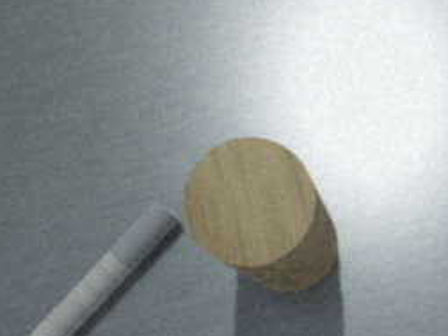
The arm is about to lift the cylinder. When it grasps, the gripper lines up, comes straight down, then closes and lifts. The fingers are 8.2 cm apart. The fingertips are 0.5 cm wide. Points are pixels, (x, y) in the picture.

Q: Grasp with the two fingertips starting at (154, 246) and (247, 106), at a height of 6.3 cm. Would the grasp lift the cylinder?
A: No.
